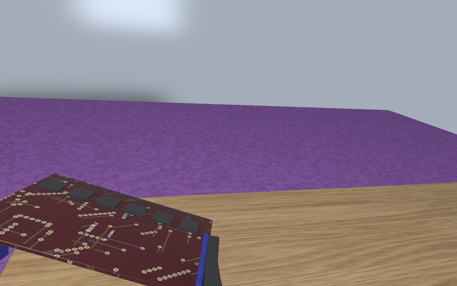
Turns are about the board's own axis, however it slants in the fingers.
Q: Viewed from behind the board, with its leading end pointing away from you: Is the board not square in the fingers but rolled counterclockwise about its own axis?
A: No
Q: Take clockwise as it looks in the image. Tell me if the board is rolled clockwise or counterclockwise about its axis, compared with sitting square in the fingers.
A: Clockwise
